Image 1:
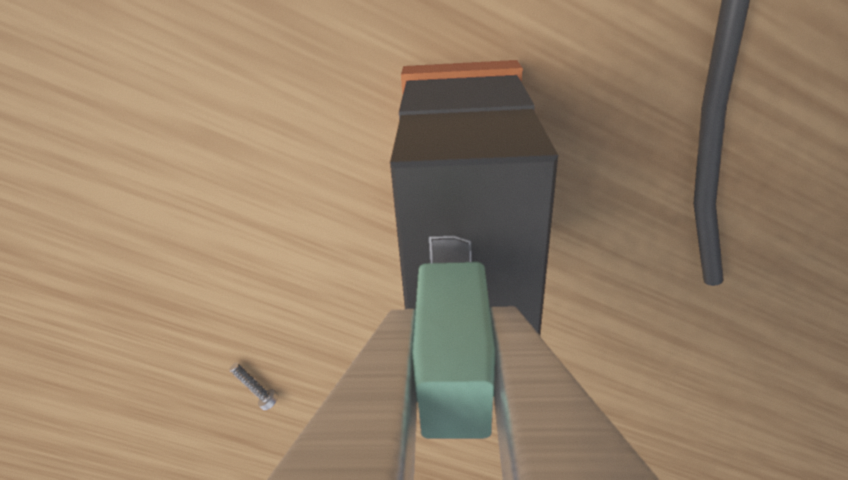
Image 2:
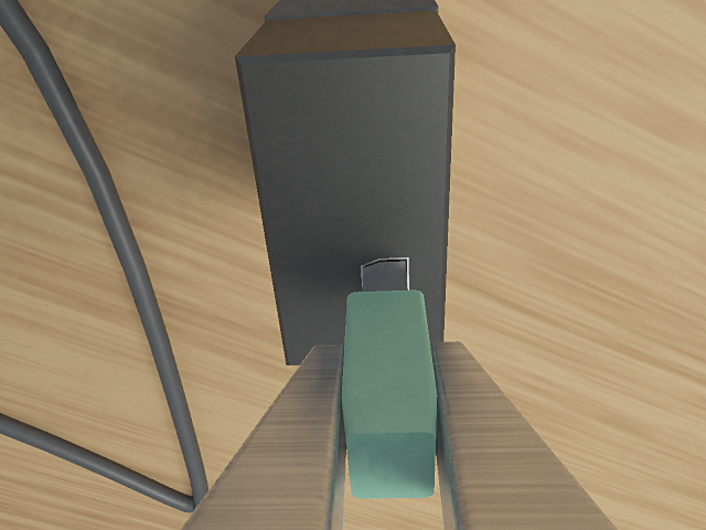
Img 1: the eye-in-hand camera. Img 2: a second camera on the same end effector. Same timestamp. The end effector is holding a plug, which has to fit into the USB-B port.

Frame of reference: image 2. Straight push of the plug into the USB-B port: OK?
Yes. It's lined up and straight, so guide it straight in.

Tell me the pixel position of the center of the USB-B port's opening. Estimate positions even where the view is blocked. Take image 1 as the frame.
(450, 254)

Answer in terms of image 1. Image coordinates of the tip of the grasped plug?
(451, 255)

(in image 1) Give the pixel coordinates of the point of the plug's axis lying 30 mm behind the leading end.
(454, 365)

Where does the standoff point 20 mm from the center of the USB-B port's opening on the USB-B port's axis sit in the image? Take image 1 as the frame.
(452, 320)

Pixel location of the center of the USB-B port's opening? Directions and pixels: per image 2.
(385, 279)

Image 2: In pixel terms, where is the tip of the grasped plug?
(384, 280)

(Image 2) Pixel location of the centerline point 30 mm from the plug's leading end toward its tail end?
(389, 411)

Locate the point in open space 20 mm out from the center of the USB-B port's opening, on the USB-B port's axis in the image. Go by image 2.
(387, 358)

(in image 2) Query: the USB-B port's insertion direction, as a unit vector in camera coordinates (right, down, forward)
[0.03, -0.55, 0.84]

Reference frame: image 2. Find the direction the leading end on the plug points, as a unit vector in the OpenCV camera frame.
[0.02, -0.55, 0.84]

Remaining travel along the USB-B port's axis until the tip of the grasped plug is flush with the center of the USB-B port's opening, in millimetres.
0.2 mm

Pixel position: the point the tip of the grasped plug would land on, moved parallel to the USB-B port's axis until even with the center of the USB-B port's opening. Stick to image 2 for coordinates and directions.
(384, 279)

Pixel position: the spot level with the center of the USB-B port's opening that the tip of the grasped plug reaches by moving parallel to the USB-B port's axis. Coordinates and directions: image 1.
(451, 254)
